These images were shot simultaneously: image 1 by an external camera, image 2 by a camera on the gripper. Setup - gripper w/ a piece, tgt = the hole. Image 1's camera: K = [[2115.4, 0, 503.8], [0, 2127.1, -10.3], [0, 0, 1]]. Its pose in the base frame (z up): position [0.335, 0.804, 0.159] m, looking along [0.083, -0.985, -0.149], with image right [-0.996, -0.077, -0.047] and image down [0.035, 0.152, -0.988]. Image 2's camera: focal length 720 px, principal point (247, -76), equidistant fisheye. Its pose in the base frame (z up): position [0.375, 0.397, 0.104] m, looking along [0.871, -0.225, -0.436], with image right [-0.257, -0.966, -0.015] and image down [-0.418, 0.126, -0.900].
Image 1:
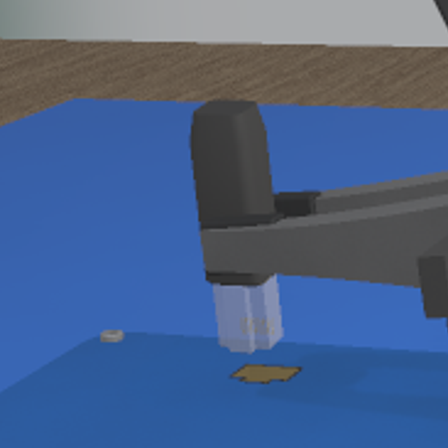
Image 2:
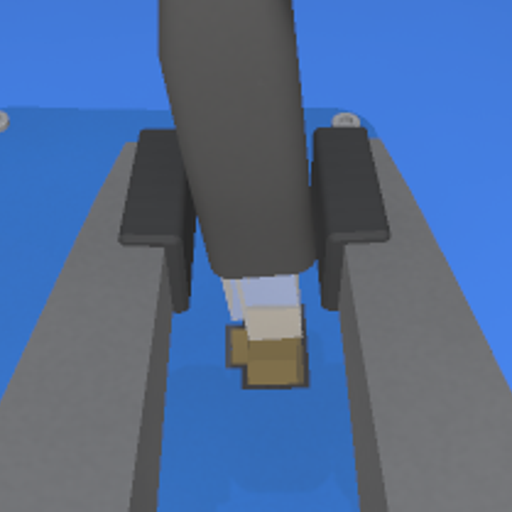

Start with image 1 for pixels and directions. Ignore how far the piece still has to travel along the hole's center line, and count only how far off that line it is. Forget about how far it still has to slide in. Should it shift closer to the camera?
Yes

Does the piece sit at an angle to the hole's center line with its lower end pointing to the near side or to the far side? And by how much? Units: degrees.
Far side, 5°

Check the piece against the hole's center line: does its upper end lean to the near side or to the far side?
Near side

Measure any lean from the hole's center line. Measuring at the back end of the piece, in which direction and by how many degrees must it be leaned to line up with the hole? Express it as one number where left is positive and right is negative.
-3°

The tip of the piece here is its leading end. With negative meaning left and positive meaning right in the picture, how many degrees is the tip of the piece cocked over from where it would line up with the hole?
3°
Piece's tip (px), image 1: (251, 342)
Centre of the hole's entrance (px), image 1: (266, 372)
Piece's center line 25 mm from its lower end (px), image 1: (238, 230)
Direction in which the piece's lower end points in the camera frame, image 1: [0.08, 0.97, 0.24]
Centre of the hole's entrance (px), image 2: (274, 345)
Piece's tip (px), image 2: (274, 303)
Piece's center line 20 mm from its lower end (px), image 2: (258, 205)
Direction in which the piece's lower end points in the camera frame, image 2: [0.12, 0.89, 0.44]
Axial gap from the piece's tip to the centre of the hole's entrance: 6.3 mm
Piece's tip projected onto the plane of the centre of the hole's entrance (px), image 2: (274, 328)
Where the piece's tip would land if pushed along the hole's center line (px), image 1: (253, 371)
